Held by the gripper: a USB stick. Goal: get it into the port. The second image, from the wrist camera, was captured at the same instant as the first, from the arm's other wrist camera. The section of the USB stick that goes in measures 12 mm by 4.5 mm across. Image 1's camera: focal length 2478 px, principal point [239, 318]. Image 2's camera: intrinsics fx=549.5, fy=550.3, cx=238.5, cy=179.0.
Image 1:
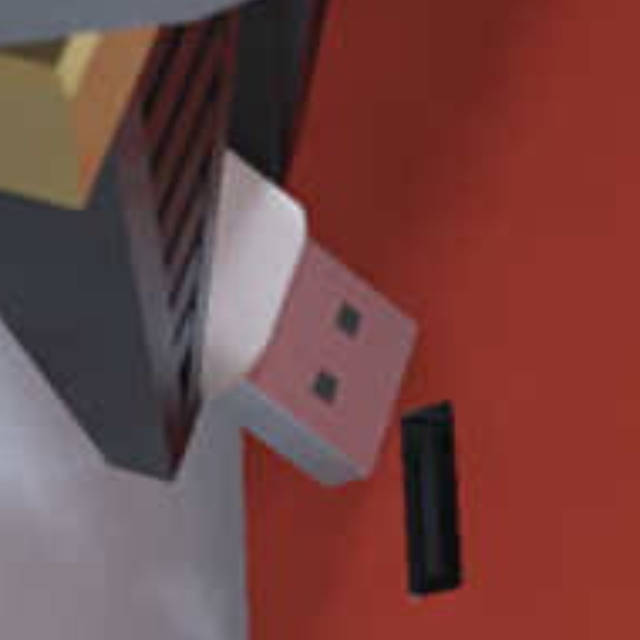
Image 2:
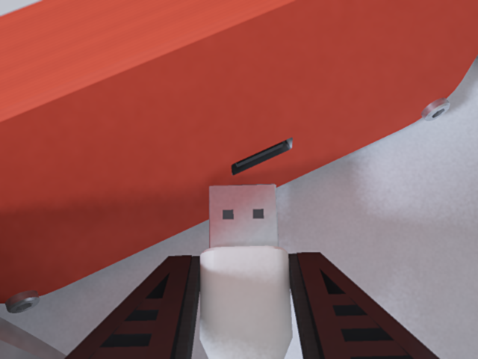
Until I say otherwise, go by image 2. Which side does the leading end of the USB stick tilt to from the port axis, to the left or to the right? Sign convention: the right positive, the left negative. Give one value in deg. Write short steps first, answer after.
Leading end at [242, 188]
20 mm back along its center line: [245, 298]
If it were straight, that would be at [294, 286]
The difference has a component of 48.9 px to the left
At about 5.91 px/mm, that's 48.9 / 5.91 = 8.3 mm
Its back end leans asin(8.3 / 20) = 25° that way, so its leading end points to the right
So: 25
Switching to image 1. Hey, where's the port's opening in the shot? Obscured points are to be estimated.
[430, 499]
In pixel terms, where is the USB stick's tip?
[374, 407]
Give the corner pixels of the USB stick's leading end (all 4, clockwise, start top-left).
[376, 341], [422, 325], [372, 477], [326, 490]
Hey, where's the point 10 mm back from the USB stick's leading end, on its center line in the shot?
[267, 324]
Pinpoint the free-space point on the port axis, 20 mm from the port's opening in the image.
[196, 460]
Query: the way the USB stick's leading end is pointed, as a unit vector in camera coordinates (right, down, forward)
[0.72, 0.54, 0.44]
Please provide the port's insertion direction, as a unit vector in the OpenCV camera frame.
[0.76, 0.16, 0.63]
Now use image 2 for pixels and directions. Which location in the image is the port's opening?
[262, 156]
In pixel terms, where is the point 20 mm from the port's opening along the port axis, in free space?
[314, 250]
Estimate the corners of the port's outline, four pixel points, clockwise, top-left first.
[230, 164], [293, 136], [291, 149], [232, 176]
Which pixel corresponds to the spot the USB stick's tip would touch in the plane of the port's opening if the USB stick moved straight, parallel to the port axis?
[233, 172]
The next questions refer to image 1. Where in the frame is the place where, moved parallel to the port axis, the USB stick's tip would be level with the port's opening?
[415, 415]
